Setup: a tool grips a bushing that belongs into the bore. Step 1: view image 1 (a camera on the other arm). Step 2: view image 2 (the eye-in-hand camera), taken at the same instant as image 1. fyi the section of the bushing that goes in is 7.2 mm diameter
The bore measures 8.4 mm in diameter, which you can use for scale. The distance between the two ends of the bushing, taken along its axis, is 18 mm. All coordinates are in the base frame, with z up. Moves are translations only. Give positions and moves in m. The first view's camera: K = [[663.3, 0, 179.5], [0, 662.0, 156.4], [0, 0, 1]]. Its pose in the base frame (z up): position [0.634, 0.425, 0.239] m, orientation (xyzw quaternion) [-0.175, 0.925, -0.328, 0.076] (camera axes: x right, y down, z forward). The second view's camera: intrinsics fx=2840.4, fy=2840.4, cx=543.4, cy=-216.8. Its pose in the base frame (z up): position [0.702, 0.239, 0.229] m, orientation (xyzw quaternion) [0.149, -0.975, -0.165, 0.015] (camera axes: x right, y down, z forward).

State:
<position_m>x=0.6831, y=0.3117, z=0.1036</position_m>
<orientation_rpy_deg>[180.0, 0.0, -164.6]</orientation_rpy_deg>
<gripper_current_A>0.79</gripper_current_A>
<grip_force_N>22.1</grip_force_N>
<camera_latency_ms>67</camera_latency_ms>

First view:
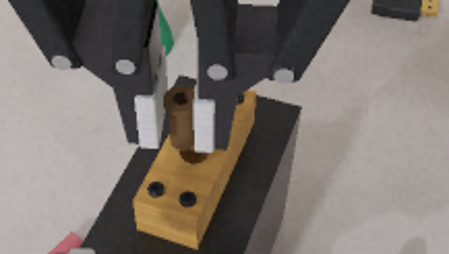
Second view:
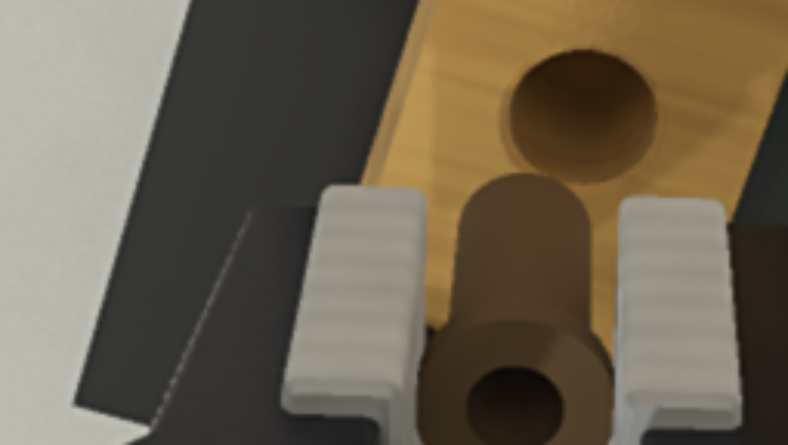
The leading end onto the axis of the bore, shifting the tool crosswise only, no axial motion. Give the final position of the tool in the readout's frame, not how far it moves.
x=0.6810, y=0.3082, z=0.1036
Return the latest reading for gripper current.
0.79 A
